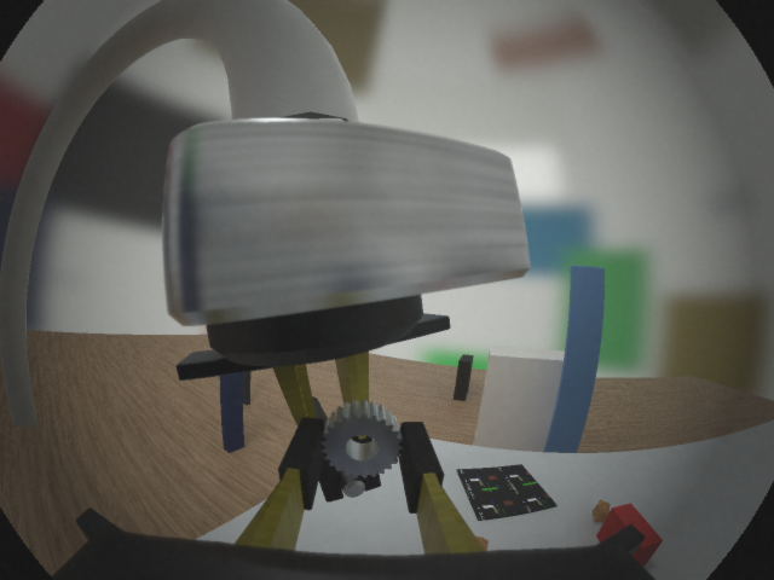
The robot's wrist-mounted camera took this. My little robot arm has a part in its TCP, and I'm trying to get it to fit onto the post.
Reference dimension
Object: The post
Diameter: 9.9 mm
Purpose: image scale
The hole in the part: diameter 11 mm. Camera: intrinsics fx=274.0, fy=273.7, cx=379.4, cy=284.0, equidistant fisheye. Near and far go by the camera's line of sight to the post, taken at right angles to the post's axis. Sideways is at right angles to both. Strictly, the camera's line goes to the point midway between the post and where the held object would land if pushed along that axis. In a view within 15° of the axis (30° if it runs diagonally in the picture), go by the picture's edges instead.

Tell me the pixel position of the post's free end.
x=355, y=491
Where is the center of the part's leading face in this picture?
x=362, y=431
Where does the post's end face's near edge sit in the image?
x=352, y=486
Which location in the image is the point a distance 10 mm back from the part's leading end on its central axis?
x=362, y=446
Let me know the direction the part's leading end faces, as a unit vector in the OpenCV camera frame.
[-0.04, -0.01, 1.00]
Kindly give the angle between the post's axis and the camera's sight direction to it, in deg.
41.7°
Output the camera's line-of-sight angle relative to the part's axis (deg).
31.3°
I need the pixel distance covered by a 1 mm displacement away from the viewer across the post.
1.7
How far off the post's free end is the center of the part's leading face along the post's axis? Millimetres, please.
5.0 mm
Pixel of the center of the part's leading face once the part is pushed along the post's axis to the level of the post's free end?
x=358, y=426
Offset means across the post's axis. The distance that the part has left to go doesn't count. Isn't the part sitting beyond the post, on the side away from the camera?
No
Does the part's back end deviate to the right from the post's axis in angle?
No
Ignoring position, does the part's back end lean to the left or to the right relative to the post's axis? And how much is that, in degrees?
Left, 20.2°
